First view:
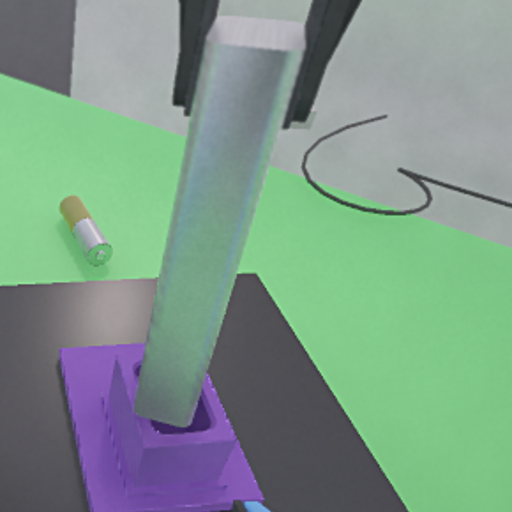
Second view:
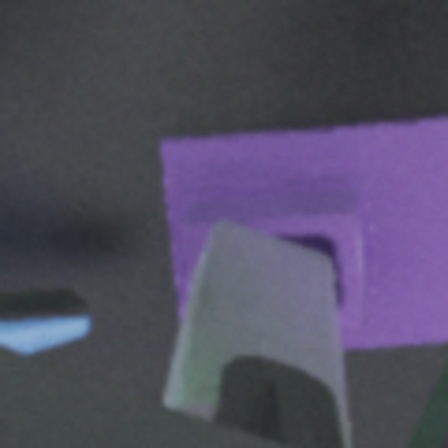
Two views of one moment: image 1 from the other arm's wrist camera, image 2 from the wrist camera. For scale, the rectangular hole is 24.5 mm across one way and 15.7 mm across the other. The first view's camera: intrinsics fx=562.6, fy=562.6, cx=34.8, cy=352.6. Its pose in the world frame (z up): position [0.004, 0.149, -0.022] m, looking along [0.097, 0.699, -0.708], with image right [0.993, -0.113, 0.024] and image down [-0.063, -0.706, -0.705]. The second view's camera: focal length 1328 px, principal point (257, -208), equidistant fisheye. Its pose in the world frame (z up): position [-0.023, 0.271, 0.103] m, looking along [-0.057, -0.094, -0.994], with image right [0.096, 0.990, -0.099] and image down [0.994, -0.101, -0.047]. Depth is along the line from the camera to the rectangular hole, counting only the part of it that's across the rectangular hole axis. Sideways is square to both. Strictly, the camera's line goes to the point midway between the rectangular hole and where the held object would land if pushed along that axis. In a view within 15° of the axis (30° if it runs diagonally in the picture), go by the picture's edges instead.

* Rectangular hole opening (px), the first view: (172, 393)
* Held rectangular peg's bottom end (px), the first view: (167, 390)
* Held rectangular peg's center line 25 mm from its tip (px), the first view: (186, 313)
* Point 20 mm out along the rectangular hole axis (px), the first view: (188, 340)
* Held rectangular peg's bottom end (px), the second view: (262, 273)
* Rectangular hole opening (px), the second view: (272, 279)
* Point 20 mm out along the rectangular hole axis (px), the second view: (261, 314)
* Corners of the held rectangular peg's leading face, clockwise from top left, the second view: (216, 216), (337, 258), (308, 328), (188, 286)
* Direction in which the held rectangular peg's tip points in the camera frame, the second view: [0.02, 0.05, 1.00]
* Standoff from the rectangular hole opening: 3.1 mm
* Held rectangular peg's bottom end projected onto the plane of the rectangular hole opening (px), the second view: (264, 268)
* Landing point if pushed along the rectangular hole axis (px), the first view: (165, 397)
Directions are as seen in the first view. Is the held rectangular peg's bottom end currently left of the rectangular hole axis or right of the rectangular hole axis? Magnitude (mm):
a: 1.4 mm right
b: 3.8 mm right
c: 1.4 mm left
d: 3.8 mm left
c
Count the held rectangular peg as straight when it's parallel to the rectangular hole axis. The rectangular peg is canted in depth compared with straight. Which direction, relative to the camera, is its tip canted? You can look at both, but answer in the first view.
Toward the camera
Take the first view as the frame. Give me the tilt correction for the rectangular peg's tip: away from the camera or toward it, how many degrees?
Away from the camera, 4°
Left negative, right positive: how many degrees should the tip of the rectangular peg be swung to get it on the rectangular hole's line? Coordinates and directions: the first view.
-2°
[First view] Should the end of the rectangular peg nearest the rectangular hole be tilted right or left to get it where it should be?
left
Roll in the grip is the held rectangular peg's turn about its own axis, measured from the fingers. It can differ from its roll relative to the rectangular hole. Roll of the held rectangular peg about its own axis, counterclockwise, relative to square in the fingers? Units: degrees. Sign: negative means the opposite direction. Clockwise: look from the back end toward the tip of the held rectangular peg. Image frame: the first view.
0
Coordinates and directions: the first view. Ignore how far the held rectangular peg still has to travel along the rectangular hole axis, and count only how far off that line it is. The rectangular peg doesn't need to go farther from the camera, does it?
Yes, it does.
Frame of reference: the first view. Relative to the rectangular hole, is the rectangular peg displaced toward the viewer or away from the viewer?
Toward the viewer
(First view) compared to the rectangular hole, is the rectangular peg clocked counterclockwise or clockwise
clockwise
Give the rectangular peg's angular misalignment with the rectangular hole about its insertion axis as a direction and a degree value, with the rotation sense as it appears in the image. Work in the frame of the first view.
clockwise 26 deg
